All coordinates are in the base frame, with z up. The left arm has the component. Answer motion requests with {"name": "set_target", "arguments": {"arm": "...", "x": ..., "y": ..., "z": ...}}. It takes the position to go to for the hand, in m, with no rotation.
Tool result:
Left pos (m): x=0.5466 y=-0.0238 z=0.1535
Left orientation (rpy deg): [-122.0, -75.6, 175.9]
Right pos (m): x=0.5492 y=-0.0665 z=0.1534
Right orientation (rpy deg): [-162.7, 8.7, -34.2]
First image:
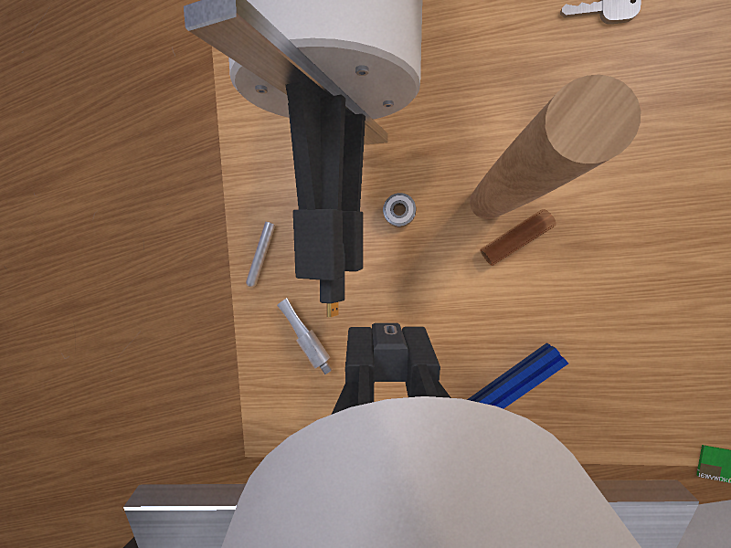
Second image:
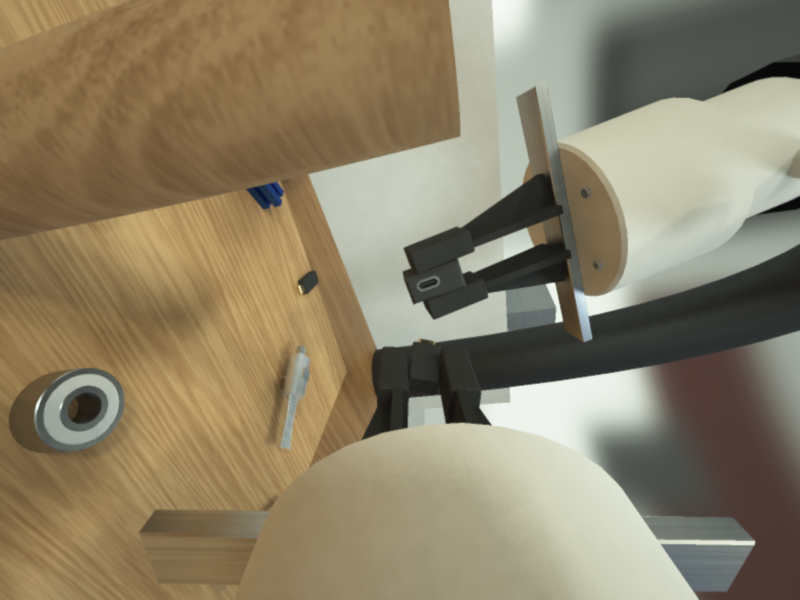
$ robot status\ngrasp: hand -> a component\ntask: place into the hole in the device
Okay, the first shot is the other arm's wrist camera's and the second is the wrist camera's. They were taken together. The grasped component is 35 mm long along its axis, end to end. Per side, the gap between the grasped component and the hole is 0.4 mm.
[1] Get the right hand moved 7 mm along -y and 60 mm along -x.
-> {"name": "set_target", "arguments": {"arm": "right", "x": 0.4892, "y": -0.0735, "z": 0.1534}}

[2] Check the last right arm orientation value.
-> [-162.7, 8.7, -34.2]
